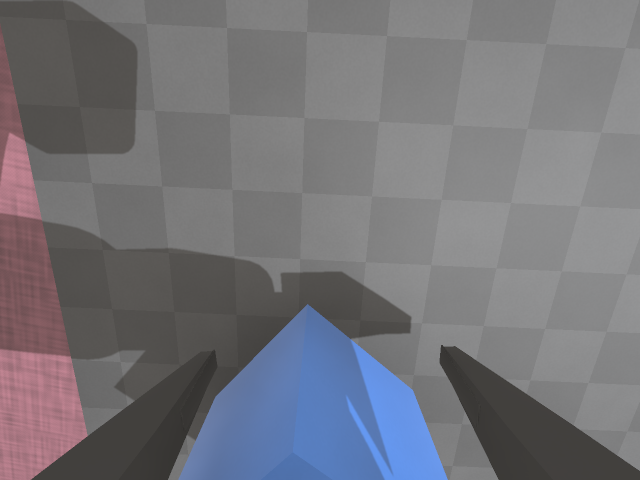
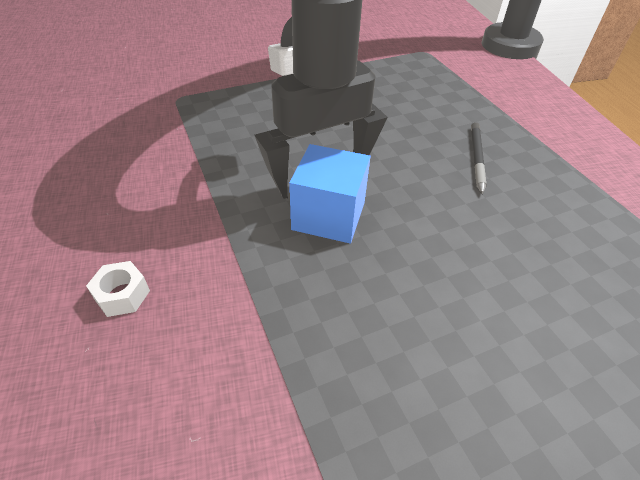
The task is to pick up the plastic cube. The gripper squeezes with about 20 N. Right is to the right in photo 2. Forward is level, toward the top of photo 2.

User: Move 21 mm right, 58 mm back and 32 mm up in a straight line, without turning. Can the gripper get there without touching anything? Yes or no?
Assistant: No
